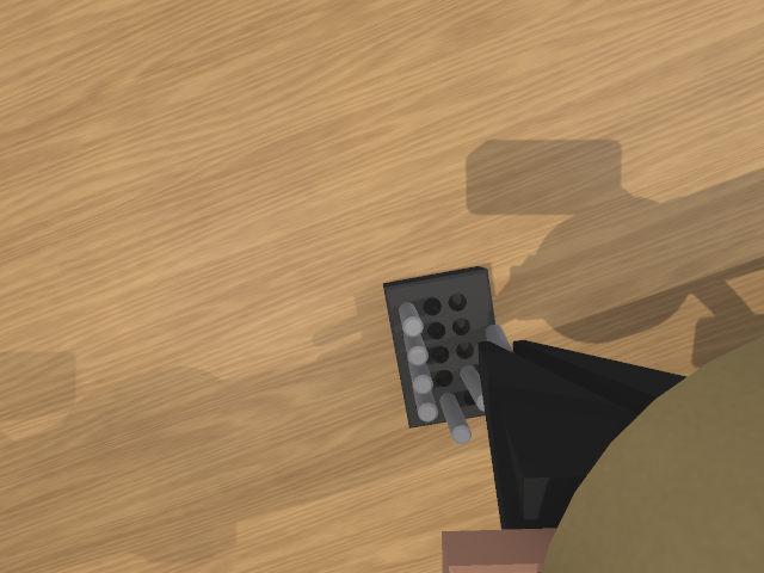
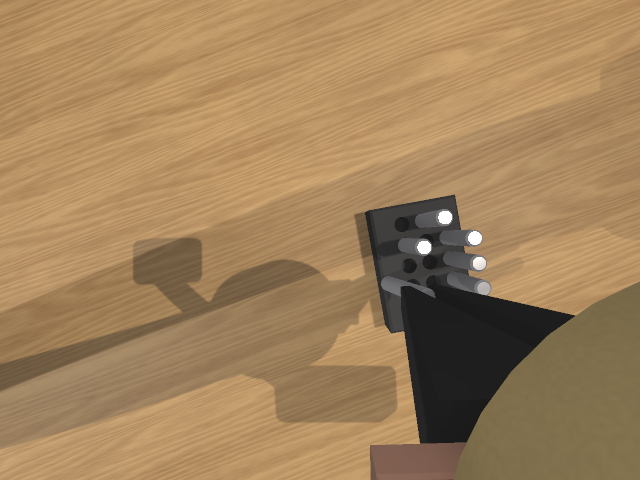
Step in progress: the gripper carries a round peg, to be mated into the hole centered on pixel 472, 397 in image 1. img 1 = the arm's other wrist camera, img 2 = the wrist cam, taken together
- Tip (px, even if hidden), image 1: (494, 332)
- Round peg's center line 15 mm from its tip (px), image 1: (497, 340)
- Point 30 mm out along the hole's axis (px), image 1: (488, 425)
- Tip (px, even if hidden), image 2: (387, 283)
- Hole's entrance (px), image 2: (401, 224)
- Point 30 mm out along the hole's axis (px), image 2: (416, 222)
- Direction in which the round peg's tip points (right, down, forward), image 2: [-0.20, -0.01, 0.98]
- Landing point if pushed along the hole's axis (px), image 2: (386, 282)
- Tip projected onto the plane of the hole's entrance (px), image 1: (492, 331)

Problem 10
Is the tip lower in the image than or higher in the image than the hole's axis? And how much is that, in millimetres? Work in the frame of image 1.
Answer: 37.2 mm higher

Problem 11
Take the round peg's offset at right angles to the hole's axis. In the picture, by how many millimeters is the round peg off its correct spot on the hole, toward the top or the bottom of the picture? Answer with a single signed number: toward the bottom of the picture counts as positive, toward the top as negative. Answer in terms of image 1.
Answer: -37.2 mm

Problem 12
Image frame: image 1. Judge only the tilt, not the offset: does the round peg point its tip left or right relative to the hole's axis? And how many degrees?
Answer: 12° right

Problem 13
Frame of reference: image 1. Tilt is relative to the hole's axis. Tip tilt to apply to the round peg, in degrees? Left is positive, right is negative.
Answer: +12°

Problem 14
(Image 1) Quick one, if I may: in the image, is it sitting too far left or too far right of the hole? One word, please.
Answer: right
